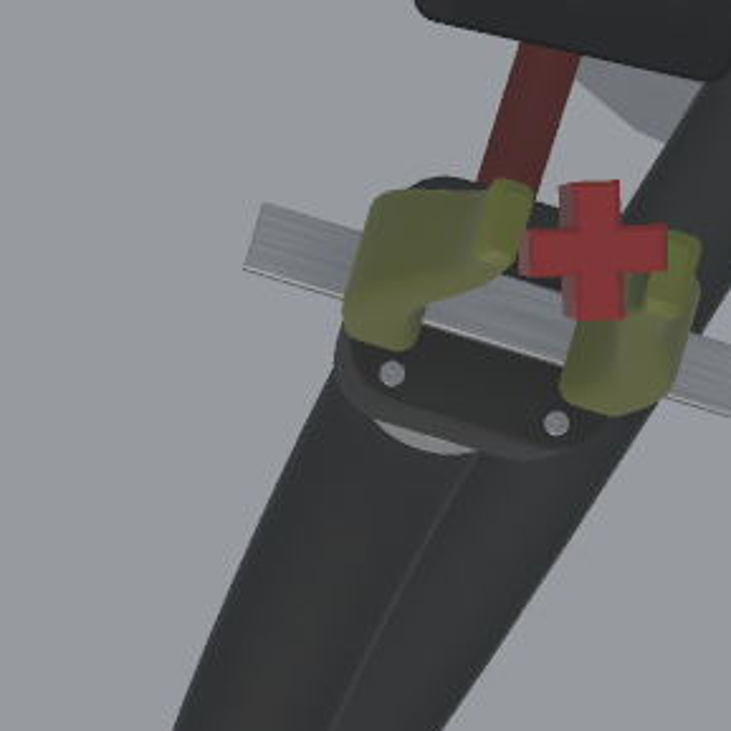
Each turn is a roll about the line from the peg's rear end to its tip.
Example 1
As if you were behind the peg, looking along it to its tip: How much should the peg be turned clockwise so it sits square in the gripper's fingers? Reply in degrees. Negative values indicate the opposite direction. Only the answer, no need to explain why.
-19

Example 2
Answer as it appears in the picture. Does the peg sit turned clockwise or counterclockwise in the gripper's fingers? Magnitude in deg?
Counterclockwise, 19 degrees

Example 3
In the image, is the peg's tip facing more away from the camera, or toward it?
Toward
